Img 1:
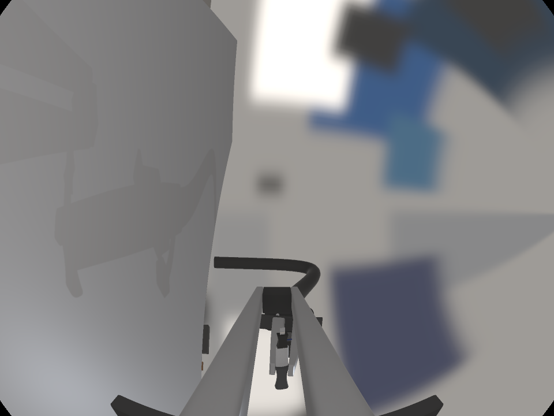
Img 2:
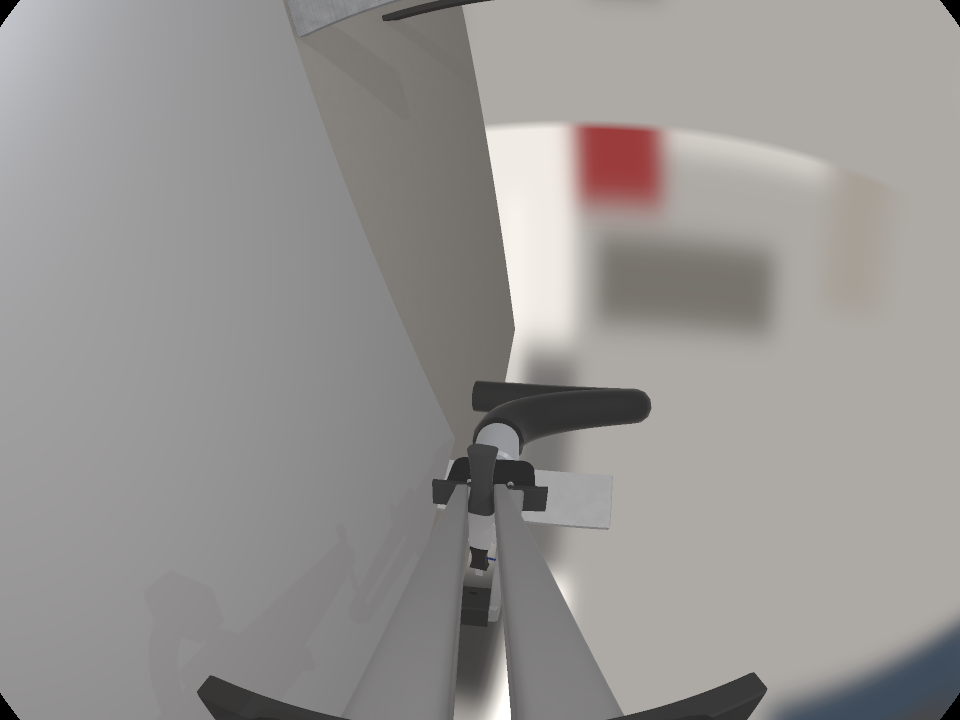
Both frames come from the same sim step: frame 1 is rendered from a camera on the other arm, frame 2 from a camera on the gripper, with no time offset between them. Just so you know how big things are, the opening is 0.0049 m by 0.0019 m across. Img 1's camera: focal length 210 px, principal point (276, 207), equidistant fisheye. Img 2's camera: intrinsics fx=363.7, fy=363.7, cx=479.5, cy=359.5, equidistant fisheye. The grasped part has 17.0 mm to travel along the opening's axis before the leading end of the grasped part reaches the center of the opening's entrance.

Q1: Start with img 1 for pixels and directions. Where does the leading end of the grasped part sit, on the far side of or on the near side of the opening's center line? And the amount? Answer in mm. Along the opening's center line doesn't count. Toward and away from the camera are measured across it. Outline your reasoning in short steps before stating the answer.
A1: Img 1: tip at (282, 327), opening at (278, 310)
Img 2: tip at (479, 574), opening at (472, 592)
Let g be the gap along the axis, d the offset away from img 1's camera, and s the offset to the right in img 1
s ≈ 3.2 mm
In img 1 it looks 14.5 mm out along the axis: 0.89 g - 0.46 d = 14.5
In img 2 it looks 10.1 mm out along the axis: 0.67 g - 0.74 d - 0.07 s = 10.1
Solving: g = 17.1 mm, d = 1.5 mm
So: far side, 1.5 mm
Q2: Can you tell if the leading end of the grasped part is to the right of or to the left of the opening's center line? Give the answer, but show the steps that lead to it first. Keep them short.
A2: Tip at (282, 327), opening at (278, 310)
Gap along the axis ≈ 17.0 mm
Pushed straight in, it lands at (282, 309)
Its miss has a component of 4.1 px right
Scale that way ≈ 1.28 px/mm
Offset = 4.1 / 1.28 = 3.2 mm
So: right
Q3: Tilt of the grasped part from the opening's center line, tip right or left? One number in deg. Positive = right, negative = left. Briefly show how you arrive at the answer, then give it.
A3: Tip at (282, 327)
50 mm back along its center line: (281, 369)
If it were straight, that would be at (281, 370)
The difference has a component of 0.0 px right
At about 1.1 px/mm, that's 0.0 / 1.1 = 0.0 mm
Its tail end leans asin(0.0 / 50) = 0° that way
So: 0
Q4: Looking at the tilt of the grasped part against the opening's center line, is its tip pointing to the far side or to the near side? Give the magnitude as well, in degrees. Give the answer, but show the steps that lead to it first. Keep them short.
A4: Tip at (282, 327)
50 mm back along its center line: (281, 369)
If it were straight, that would be at (281, 370)
The difference has a component of 0.6 px to the far side
At about 0.69 px/mm, that's 0.6 / 0.69 = 0.9 mm
Its tail end leans asin(0.9 / 50) = 1° that way, so its tip points to the near side
So: near side, 1 degree
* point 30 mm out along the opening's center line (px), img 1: (278, 340)
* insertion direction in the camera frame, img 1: [0.00, -1.00, 0.01]
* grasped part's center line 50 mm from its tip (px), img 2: (481, 498)
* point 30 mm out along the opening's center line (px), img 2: (473, 554)
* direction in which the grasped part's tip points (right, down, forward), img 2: [-0.02, 0.98, 0.22]
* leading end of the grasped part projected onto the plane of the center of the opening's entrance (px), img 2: (478, 595)
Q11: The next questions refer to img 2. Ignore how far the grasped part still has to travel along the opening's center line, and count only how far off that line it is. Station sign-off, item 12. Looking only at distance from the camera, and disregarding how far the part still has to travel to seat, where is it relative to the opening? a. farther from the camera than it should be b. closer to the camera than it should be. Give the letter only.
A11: b
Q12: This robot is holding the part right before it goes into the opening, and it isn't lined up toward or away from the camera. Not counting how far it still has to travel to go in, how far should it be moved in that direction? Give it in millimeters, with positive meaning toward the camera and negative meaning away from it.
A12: -1.7 mm
